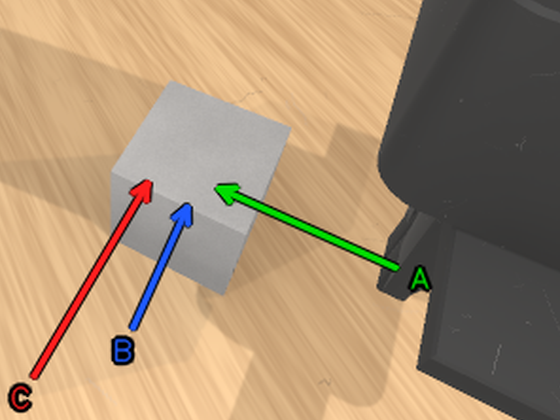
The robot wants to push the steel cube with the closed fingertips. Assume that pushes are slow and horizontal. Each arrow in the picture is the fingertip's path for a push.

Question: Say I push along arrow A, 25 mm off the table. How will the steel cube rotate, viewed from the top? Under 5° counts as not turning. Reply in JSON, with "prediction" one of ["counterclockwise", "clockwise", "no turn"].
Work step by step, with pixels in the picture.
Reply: The push goes from (396, 267) to (219, 188).
In the picture, it goes mostly left.
The center of mass is at (196, 185). Projected to the push's height, it's at (198, 177).
The push's line passes through the center of mass.
Pushing left, through the center of mass, slides it with almost no turn.
Answer: {"prediction": "no turn"}
